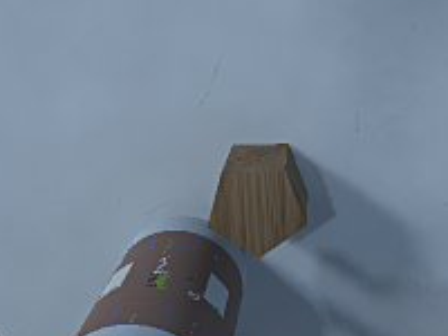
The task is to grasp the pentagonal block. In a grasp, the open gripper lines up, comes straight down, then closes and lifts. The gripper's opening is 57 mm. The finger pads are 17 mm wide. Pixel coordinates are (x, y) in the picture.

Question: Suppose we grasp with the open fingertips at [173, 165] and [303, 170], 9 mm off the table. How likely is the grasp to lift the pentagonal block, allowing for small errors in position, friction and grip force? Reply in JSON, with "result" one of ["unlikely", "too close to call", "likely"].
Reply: {"result": "too close to call"}
